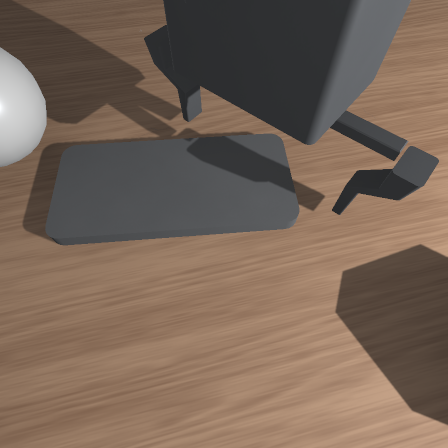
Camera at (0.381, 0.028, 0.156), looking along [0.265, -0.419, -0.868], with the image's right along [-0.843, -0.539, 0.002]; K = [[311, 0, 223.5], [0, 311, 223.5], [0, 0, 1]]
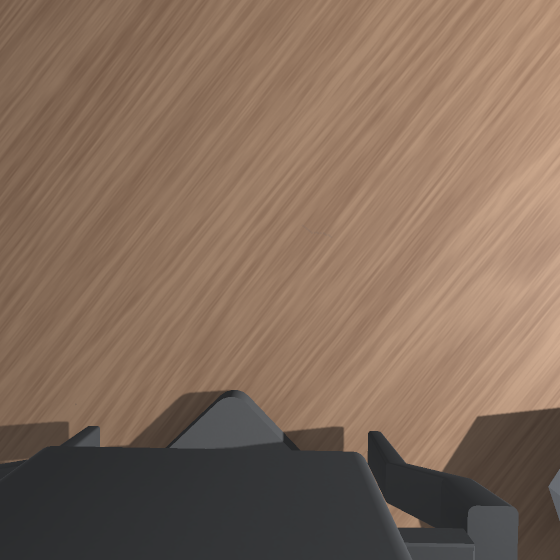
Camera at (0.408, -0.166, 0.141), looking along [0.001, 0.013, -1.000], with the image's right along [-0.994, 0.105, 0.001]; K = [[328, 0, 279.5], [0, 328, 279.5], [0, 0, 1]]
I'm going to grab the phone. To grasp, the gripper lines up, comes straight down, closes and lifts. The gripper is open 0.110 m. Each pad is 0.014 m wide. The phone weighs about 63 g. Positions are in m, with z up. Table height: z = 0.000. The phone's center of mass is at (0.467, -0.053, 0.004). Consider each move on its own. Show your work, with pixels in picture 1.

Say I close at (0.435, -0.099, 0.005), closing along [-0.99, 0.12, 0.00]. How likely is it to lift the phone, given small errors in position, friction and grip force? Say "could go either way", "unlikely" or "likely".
Open fingertips: (195, 117) and (334, 202)
Their height above the table: 0.005 m
Way in: clear.
The fingers overlap it by 0.003 m from their tips.
They meet a corner or a slope.
That's too steep for friction to hold.
Answer: unlikely

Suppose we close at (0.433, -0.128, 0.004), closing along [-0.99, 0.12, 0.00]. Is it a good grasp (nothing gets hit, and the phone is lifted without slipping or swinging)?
Open fingertips: (220, 97) and (355, 172)
Their height above the table: 0.004 m
Way in: clear.
Between the pads: nothing. They close 0.002 m to the side of it.
Answer: No
